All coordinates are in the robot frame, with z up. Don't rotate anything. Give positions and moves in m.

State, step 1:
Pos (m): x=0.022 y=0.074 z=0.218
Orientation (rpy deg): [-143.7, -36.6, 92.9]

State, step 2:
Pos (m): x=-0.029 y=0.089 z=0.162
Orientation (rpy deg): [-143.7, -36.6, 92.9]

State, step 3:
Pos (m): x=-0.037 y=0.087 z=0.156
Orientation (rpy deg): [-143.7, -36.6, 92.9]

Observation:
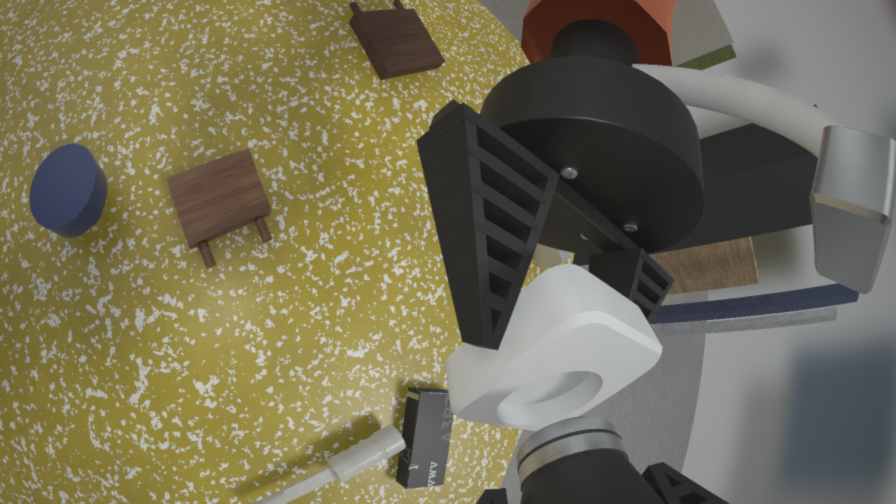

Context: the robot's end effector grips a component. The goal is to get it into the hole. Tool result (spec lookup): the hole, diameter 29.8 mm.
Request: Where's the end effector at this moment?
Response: x=-0.037 y=0.087 z=0.156
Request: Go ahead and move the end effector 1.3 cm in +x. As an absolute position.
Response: x=-0.024 y=0.087 z=0.156
